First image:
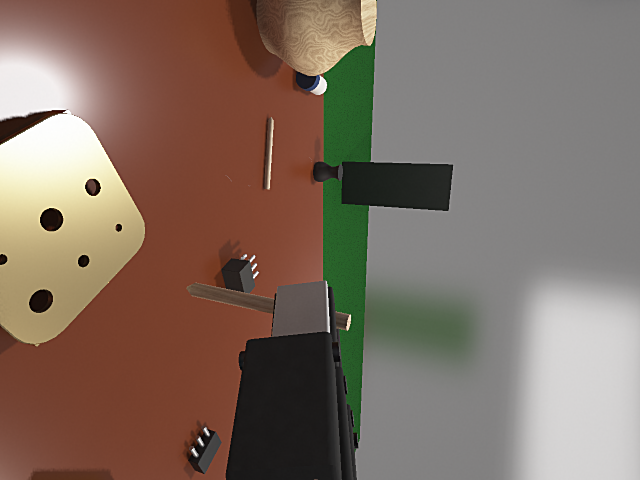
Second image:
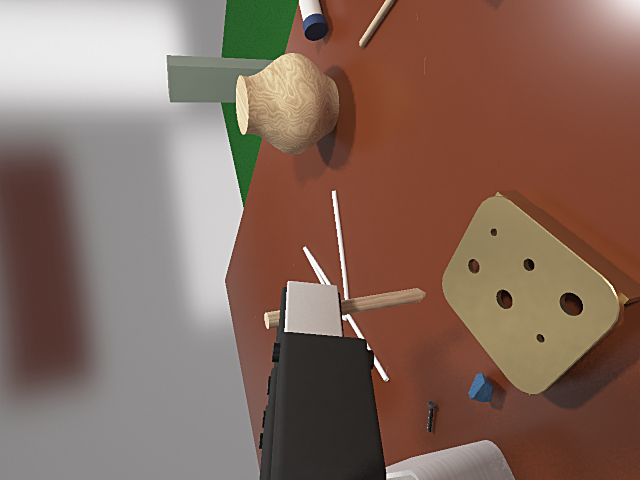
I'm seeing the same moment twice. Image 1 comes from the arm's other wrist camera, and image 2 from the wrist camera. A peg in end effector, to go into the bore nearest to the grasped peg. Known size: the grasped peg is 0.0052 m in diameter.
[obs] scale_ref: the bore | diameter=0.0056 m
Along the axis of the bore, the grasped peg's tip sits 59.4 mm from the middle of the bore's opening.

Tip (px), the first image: (187, 287)
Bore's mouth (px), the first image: (83, 261)
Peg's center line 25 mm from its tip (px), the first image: (245, 300)
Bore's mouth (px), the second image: (528, 264)
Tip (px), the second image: (424, 293)
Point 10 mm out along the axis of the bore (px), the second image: (512, 268)
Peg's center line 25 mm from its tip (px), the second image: (368, 303)
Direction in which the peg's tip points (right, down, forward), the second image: [0.92, -0.09, 0.38]
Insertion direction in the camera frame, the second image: [0.93, -0.12, 0.35]
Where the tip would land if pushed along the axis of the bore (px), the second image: (536, 271)
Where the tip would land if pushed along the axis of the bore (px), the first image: (76, 268)
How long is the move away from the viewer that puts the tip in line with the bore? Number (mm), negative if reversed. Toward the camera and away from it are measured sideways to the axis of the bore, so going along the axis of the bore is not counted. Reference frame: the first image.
2
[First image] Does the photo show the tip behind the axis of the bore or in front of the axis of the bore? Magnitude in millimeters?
In front, 2 mm
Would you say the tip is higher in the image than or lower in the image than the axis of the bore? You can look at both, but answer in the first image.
Lower
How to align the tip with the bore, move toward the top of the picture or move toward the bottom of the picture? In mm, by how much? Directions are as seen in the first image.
Up, 4 mm
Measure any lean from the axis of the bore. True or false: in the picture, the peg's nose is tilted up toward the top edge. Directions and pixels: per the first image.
True
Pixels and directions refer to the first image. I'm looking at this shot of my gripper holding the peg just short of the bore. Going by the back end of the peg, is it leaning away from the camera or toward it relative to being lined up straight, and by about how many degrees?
Away from the camera, 2°
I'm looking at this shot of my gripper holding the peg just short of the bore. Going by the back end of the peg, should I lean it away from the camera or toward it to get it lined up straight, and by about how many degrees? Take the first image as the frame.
Toward the camera, 2°
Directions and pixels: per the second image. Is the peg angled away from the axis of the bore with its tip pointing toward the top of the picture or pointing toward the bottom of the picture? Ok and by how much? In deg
Down, 1 degree
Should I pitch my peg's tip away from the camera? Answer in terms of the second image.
No.
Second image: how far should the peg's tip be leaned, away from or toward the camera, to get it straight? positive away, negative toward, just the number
-2°
